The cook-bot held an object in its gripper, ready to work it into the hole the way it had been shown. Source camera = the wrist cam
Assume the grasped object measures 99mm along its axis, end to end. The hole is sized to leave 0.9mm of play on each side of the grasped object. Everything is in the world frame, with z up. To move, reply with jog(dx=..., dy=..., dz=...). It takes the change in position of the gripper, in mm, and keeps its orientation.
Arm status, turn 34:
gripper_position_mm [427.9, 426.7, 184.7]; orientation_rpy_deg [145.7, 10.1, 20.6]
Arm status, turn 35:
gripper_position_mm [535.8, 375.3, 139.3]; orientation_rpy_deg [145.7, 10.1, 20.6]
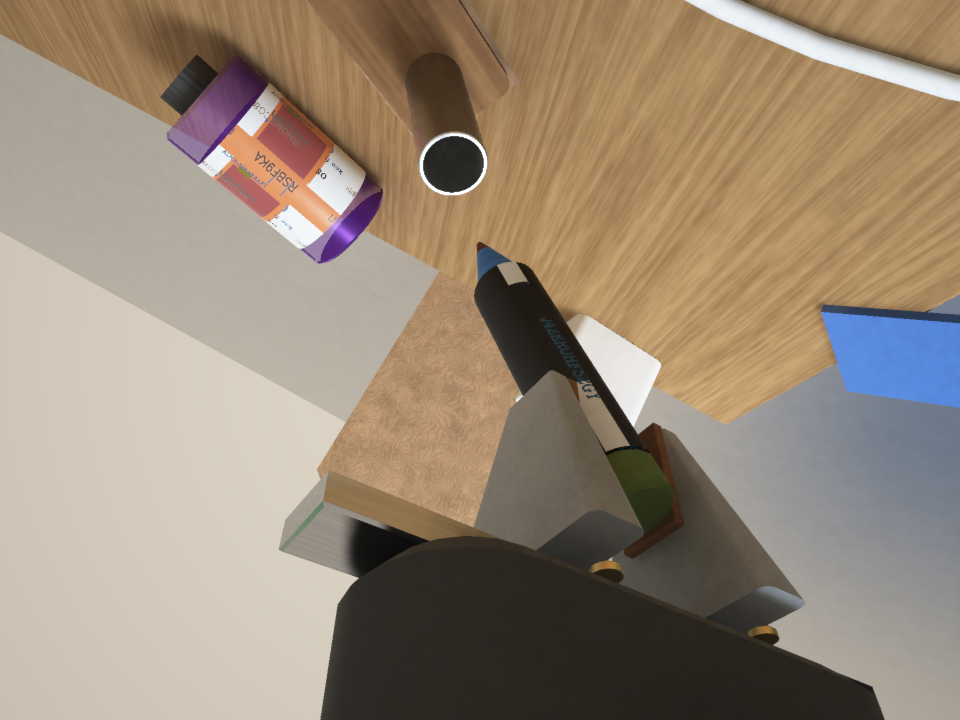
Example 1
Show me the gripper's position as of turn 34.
[427.9, 426.7, 184.7]
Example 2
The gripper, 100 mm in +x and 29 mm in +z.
jog(dx=100.0, dy=0.0, dz=29.0)
